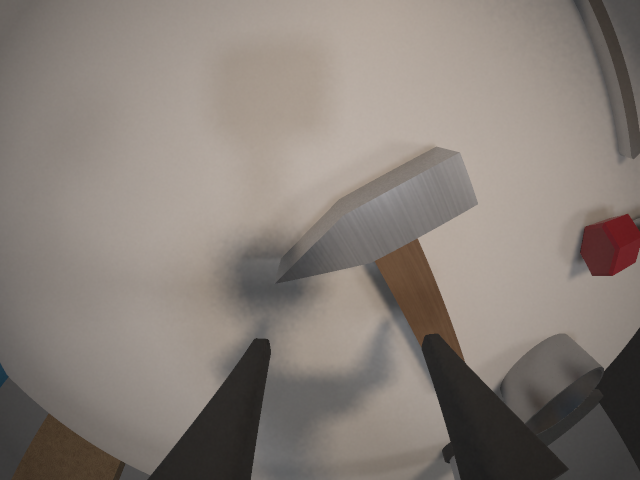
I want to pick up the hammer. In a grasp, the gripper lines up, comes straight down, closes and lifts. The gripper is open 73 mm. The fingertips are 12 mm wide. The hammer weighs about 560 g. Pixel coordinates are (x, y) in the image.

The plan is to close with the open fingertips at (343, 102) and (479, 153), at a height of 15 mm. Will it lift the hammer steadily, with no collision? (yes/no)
no
